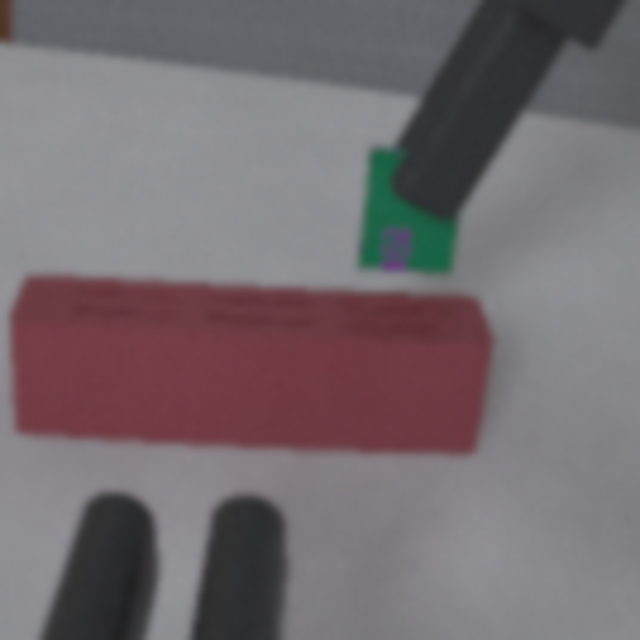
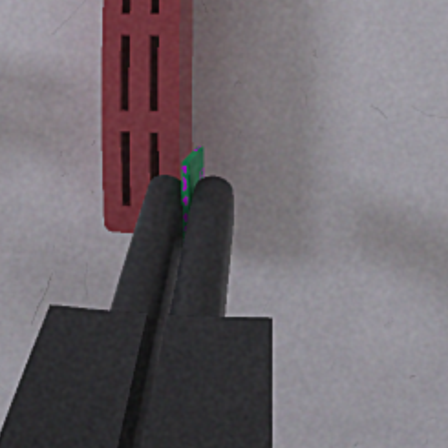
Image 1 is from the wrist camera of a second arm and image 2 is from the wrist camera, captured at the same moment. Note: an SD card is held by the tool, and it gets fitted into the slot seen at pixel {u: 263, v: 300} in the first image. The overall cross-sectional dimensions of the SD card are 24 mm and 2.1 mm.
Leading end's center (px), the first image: (404, 270)
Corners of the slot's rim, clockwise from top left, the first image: (212, 295), (314, 300), (315, 305), (211, 300)
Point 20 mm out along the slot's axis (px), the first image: (268, 222)
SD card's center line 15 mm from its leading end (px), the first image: (411, 215)
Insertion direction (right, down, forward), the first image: [-0.08, 0.93, 0.37]
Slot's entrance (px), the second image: (154, 73)
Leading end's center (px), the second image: (200, 183)
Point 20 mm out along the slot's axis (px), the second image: (140, 72)
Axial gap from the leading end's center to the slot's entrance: 2.5 mm
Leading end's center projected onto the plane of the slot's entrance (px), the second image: (201, 182)
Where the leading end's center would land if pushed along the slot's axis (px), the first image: (403, 280)
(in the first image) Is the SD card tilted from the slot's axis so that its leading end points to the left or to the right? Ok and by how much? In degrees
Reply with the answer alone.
Left, 0.9°
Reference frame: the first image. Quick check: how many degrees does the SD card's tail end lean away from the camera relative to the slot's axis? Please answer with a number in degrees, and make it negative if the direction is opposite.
0.2
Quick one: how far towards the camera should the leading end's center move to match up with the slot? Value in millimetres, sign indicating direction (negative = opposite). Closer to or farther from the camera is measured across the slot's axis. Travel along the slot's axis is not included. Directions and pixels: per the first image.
18.4
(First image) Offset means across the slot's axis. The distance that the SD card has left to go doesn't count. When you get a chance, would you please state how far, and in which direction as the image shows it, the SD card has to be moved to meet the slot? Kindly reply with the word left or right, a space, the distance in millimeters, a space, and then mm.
left 33.6 mm
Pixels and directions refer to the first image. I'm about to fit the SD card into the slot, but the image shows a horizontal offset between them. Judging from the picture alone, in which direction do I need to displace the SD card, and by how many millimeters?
Left, 33.6 mm.
